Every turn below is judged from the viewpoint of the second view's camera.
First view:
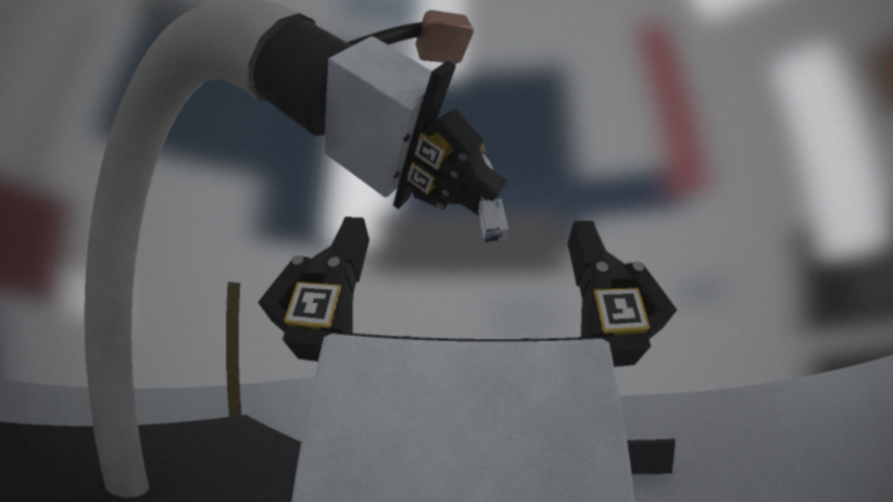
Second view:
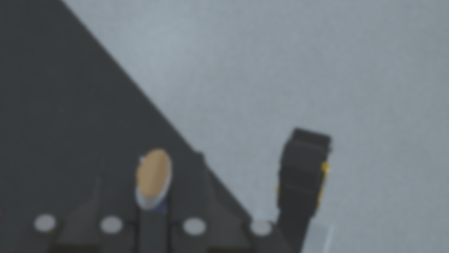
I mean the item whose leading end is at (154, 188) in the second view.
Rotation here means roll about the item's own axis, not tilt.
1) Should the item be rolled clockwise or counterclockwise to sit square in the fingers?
Counterclockwise

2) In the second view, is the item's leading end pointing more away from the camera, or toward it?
Away
